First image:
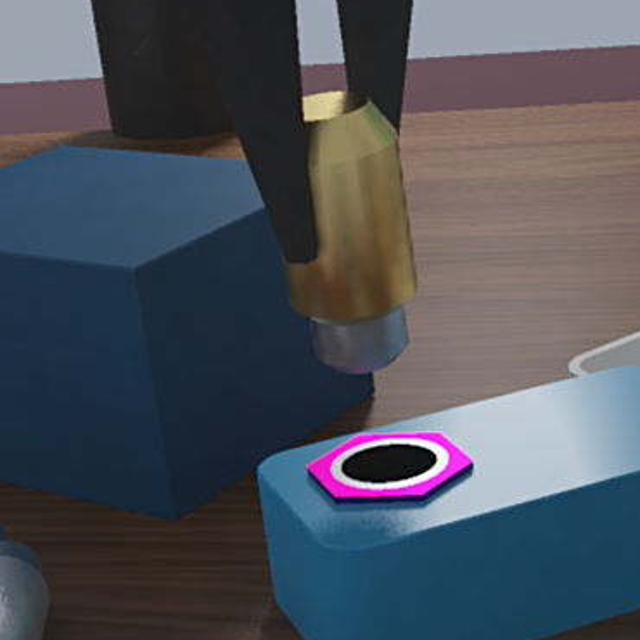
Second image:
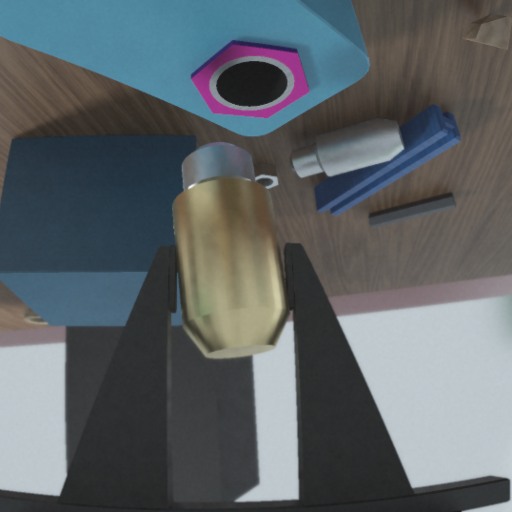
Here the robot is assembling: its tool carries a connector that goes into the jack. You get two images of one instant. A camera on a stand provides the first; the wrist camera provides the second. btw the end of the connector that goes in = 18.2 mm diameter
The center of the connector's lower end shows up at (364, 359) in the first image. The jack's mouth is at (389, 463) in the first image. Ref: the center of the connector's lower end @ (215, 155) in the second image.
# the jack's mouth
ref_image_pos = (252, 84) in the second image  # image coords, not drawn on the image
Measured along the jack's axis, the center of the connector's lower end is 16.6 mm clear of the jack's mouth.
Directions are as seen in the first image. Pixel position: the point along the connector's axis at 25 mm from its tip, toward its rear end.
(345, 238)
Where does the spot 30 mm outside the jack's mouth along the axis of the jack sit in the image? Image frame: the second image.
(260, 183)
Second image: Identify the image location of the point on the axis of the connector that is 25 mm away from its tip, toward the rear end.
(227, 244)
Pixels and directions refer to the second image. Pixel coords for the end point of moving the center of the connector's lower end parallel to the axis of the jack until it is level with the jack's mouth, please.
(214, 105)
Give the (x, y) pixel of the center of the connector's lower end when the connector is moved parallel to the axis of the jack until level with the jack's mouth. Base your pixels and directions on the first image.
(373, 437)
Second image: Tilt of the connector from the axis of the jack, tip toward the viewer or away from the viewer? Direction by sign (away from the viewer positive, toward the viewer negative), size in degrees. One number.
0
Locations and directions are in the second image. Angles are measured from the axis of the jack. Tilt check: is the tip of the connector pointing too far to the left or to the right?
left
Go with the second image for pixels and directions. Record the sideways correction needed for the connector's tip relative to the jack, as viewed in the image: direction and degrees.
Right, 4°
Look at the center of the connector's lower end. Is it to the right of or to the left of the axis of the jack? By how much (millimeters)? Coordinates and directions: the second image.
Left, 10 mm
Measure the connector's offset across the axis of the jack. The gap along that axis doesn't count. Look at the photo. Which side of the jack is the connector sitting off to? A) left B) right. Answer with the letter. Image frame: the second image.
A
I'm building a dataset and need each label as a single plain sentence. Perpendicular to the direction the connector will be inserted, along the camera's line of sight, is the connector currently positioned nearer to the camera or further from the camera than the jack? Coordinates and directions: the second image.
It is positioned further from the camera.
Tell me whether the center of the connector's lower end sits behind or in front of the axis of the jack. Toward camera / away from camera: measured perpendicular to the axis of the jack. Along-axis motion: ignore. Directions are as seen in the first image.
Behind
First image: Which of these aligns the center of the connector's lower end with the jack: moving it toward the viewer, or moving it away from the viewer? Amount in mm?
Toward, 13 mm
